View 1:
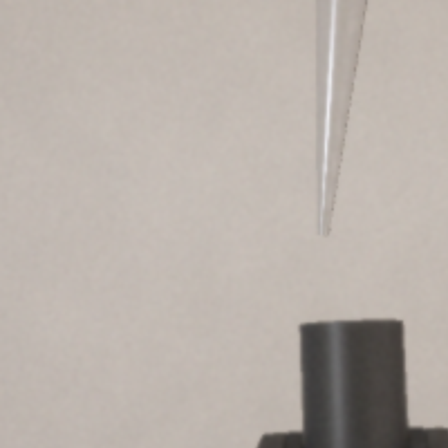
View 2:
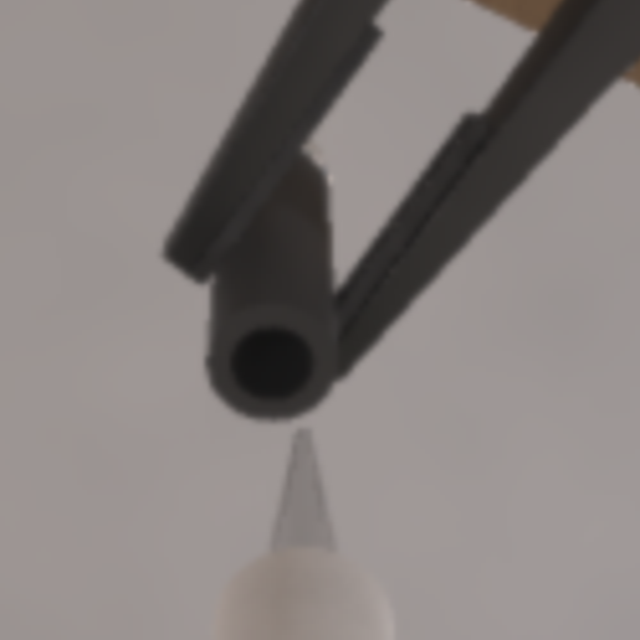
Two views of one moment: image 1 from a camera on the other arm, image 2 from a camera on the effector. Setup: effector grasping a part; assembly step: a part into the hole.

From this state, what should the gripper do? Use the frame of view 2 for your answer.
Tilt the part's back end 10° to the far side, pivoting on its tip. Shift the part 3.2 mm left and 1.5 mm to the near side. Then push it straight in.
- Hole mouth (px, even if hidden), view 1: (351, 322)
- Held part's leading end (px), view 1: (323, 235)
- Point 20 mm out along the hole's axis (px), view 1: (345, 178)
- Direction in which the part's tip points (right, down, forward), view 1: [-0.08, 1.00, -0.02]
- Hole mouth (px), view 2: (272, 364)
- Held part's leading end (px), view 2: (303, 435)
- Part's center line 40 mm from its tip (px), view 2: (303, 616)
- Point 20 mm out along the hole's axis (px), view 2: (271, 465)
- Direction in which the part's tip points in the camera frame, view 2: [0.04, -0.41, 0.91]
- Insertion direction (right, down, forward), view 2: [0.02, -0.56, 0.83]
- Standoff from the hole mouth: 12.0 mm
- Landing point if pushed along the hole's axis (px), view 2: (302, 376)
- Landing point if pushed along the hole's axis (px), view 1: (325, 323)
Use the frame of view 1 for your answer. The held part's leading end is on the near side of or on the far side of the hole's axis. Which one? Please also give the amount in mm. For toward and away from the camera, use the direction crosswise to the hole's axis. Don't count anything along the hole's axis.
Near side, 0.9 mm
